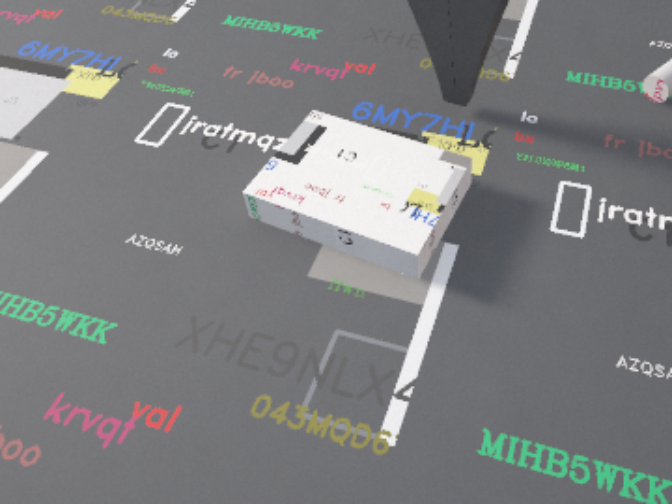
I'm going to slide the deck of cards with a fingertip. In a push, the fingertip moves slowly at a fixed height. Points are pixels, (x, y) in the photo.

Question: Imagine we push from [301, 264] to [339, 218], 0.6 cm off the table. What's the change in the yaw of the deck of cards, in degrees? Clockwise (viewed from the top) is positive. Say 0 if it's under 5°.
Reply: 0
